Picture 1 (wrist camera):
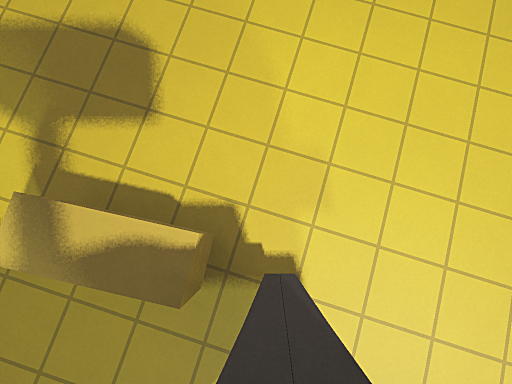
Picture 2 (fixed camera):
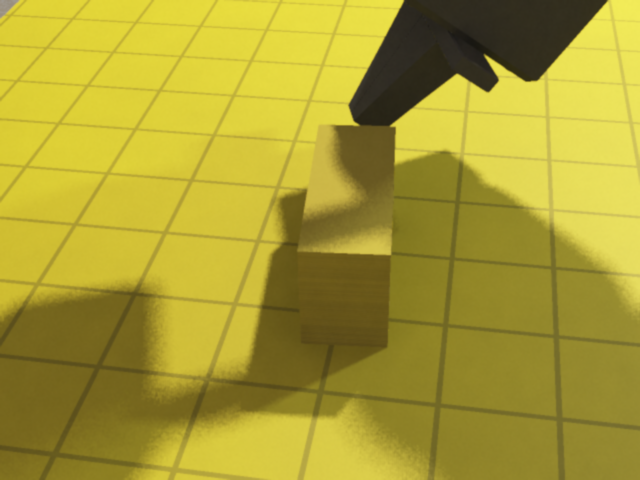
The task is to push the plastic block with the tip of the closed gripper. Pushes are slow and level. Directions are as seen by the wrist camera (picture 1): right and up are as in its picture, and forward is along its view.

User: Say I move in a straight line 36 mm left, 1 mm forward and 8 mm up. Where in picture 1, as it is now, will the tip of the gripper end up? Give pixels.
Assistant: [193, 263]

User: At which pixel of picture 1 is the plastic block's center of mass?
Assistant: [119, 246]

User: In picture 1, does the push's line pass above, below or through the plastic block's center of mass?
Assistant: Through it

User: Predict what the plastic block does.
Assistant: It slides along with almost no turn.

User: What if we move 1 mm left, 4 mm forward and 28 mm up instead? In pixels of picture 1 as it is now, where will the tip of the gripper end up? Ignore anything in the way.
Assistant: [276, 214]
